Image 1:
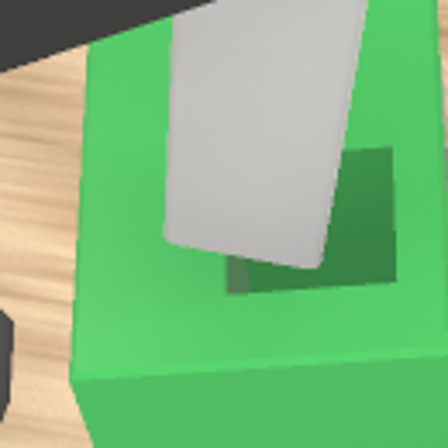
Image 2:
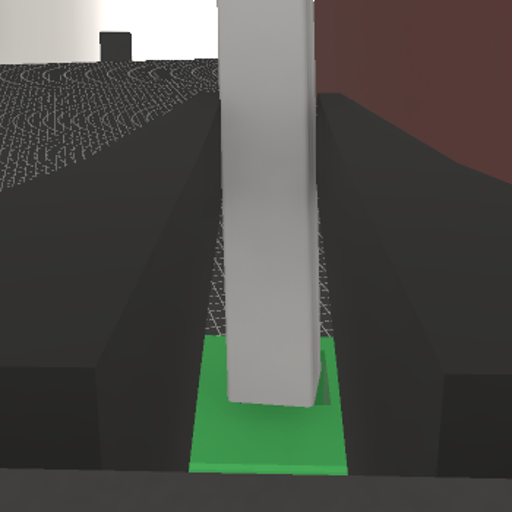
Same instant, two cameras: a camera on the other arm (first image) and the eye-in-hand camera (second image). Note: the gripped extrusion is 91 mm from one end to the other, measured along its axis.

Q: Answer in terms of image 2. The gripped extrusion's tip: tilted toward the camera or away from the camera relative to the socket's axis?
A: Toward
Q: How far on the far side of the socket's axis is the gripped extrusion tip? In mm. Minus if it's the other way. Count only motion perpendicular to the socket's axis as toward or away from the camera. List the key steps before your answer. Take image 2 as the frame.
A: Image 2: tip at [276, 384], socket at [284, 375]
Image 1: tip at [253, 196], socket at [309, 219]
Let g be the gap along the axis, d the offset away from image 2's camera, and s the offset to the right in image 2
s ≈ -1.5 mm
In image 2 it looks -1.5 mm out along the axis: 0.8 g + 0.59 d = -1.5
In image 1 it looks -5.0 mm across the axis (right is positive): 0.99 d - 0.11 s = -5.0
Solving: g = 2.0 mm, d = -5.2 mm
=> -5.2
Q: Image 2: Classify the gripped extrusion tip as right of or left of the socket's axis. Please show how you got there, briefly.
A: Tip at [276, 384], socket at [284, 375]
Gap along the axis ≈ 2.0 mm
Pushed straight in, it lands at [276, 393]
Its miss has a component of 8.2 px left
Scale that way ≈ 5.41 px/mm
Offset = 8.2 / 5.41 = 1.5 mm
=> Left
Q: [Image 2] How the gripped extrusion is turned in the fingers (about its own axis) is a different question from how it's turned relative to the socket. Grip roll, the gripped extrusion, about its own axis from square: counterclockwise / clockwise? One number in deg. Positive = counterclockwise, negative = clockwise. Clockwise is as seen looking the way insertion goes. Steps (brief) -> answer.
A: Across its tip, its midline runs from [235, 381] to [317, 386]
Square in the fingers, that would run from [234, 384] to [317, 383]
So it's rolled about 9° clockwise
=> -9
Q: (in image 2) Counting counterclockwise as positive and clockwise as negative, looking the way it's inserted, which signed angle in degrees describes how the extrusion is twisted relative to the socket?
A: -9°
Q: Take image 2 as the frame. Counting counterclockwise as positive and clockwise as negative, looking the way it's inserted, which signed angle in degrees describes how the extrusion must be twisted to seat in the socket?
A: 9°
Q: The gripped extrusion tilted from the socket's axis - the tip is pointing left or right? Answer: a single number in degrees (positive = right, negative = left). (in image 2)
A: +2
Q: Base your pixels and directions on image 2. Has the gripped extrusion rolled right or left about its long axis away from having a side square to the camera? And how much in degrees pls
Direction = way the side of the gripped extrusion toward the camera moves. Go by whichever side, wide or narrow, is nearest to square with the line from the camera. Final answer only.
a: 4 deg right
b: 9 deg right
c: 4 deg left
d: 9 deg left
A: d
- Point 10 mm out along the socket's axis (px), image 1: [300, 142]
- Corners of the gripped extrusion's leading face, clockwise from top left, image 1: [190, 124], [341, 152], [319, 271], [161, 242]
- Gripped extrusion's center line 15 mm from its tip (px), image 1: [267, 69]
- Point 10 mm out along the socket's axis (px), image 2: [285, 328]
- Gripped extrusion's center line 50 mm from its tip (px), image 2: [269, 109]
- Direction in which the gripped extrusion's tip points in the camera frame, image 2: [0.03, 1.00, 0.07]
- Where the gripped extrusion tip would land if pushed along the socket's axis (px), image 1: [256, 210]
